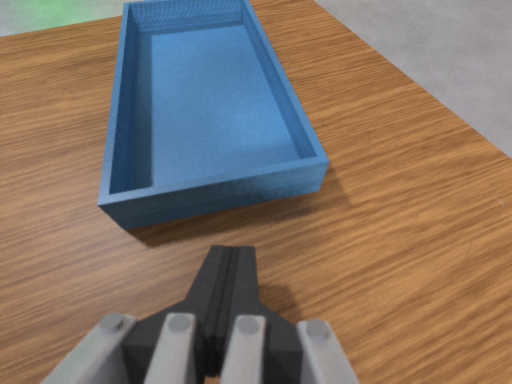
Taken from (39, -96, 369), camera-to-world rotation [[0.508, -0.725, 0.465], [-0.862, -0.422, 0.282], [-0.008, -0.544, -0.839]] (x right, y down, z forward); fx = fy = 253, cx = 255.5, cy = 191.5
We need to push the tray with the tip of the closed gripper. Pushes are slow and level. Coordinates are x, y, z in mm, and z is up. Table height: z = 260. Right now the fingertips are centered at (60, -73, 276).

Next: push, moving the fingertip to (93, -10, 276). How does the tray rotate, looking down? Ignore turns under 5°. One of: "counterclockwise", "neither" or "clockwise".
clockwise

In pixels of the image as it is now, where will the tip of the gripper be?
(165, 142)

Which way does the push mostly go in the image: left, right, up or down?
up

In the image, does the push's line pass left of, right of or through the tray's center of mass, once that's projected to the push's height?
Left of it

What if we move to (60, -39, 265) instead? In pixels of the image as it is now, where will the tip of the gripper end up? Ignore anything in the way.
(170, 231)
